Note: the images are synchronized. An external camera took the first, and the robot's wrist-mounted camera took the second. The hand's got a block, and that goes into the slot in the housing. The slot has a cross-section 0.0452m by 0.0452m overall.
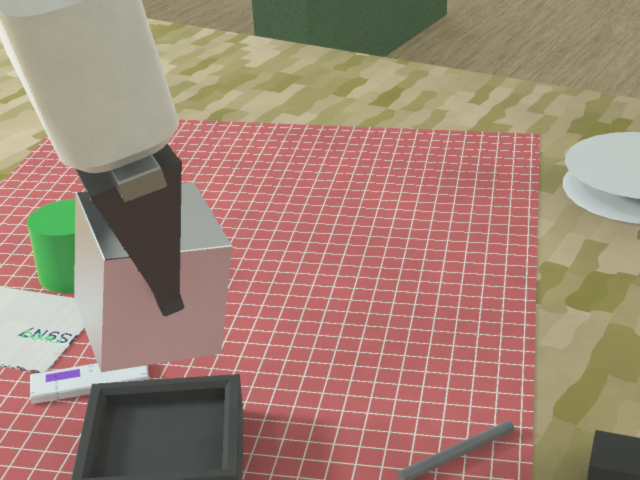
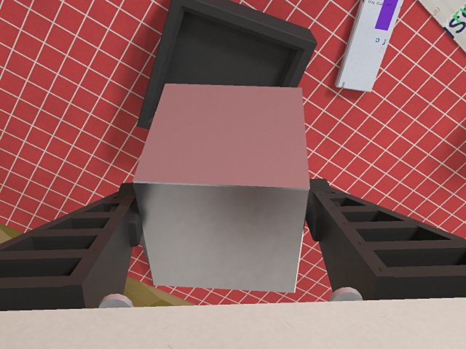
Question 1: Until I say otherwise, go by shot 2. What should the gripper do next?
Tilt the block's back end 6 degrees to the right and 8 degrees toward the viewer, pivoting on its leading end. Roll it 20 degrees clockwise, as seen from its back end. Move the block 2.6 mm to the left. Then slide it straight in.

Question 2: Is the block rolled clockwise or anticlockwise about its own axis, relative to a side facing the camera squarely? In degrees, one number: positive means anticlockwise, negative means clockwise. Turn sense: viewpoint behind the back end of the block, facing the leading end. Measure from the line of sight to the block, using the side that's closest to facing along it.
+5

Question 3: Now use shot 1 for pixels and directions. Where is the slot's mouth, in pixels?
(160, 426)

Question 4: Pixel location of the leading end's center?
(146, 326)

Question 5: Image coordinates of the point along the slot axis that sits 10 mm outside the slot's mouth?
(156, 404)

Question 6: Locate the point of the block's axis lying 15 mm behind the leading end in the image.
(148, 290)

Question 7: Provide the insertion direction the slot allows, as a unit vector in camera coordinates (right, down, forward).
[0.04, 0.87, 0.50]

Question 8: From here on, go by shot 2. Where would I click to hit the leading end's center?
(233, 139)

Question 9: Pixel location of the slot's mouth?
(223, 86)

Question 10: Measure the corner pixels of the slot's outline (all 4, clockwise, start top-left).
(184, 12), (298, 52), (255, 149), (152, 118)

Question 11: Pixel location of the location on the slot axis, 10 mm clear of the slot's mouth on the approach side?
(223, 97)

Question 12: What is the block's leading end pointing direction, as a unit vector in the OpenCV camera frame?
[0.07, -0.66, 0.75]

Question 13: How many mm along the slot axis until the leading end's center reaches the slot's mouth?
41.4 mm

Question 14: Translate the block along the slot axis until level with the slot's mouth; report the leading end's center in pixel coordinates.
(229, 88)

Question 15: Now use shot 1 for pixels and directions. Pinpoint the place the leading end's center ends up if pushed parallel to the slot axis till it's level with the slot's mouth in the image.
(160, 421)

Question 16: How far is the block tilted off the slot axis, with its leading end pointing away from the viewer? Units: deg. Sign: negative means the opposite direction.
+4

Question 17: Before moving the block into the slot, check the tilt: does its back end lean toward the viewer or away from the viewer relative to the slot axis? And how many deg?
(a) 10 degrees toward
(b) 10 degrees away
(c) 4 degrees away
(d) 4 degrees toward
d
